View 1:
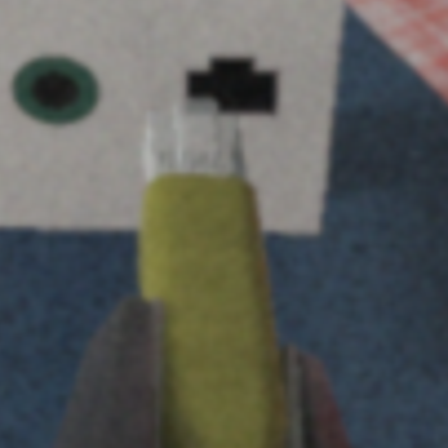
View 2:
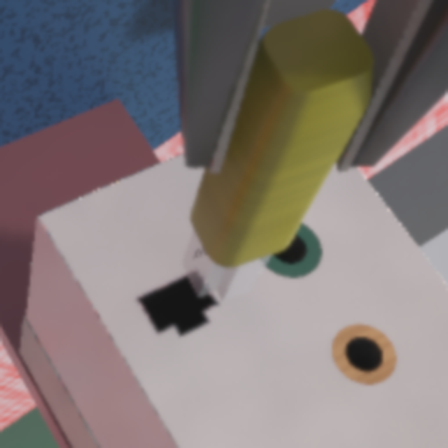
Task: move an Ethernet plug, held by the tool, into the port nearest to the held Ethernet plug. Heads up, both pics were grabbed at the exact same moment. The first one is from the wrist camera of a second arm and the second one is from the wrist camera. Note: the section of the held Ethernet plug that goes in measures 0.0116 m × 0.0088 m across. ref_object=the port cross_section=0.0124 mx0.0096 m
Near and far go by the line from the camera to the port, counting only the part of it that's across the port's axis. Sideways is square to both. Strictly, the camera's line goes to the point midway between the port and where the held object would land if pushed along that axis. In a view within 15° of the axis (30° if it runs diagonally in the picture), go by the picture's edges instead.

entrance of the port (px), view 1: (231, 92)
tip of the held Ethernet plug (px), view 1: (190, 130)
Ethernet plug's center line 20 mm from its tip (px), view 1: (199, 236)
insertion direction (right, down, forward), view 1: [0.07, -0.66, 0.75]
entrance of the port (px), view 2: (177, 301)
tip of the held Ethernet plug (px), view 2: (221, 269)
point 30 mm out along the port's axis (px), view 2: (217, 214)
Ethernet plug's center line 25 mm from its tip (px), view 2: (254, 193)
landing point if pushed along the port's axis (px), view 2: (207, 295)
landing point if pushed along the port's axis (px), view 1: (191, 83)
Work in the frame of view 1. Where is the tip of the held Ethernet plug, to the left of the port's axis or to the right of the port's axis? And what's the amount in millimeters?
5.4 mm left
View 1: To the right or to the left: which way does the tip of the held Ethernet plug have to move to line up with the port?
right
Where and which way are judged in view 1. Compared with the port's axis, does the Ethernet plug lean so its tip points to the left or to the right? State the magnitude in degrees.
3 degrees left
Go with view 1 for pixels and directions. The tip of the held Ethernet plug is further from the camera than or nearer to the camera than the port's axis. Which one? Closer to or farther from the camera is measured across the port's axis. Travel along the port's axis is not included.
nearer
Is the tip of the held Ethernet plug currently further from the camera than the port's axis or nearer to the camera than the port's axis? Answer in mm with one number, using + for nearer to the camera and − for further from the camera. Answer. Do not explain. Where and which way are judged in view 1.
1.6
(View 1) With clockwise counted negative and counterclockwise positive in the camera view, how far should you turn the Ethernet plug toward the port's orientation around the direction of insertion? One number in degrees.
+7°
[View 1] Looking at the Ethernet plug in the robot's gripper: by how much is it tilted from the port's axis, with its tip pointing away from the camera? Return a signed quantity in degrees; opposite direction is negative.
0
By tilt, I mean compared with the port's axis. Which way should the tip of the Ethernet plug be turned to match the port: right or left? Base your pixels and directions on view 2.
Left
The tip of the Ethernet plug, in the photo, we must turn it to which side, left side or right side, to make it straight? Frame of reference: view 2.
left
